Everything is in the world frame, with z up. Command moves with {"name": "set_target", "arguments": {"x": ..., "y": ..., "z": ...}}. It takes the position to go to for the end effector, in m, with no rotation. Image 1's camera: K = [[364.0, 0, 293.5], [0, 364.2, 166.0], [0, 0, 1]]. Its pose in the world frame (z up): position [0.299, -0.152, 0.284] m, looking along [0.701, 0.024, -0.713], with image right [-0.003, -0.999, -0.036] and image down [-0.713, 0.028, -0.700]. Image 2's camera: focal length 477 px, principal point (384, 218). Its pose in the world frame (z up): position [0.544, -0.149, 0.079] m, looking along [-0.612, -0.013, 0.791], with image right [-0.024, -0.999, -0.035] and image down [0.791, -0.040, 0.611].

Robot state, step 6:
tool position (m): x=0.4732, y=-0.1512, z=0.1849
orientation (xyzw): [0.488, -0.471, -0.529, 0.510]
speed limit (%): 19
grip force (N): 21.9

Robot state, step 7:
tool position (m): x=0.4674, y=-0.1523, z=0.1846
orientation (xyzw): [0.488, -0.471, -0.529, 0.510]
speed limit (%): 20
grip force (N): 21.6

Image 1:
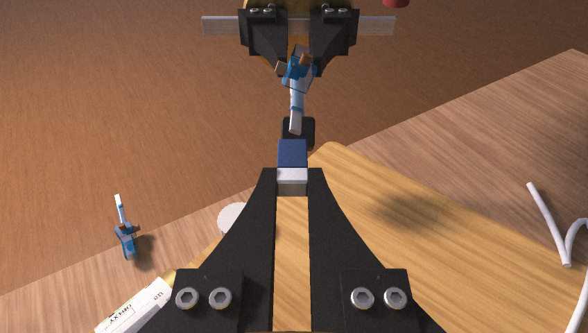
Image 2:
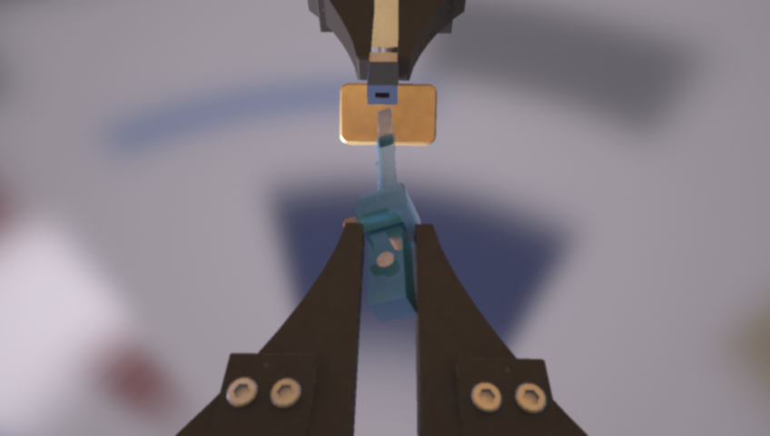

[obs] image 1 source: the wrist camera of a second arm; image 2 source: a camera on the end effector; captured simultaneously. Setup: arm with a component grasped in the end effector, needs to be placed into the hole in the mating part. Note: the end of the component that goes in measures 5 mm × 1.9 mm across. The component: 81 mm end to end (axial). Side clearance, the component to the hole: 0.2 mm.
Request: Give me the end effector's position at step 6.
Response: x=0.4732, y=-0.1512, z=0.1849
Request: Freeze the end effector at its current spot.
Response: {"name": "set_target", "arguments": {"x": 0.4674, "y": -0.1523, "z": 0.1846}}
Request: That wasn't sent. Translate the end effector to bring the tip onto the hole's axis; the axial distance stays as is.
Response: {"name": "set_target", "arguments": {"x": 0.4673, "y": -0.1513, "z": 0.1832}}
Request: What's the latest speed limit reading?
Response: 20%
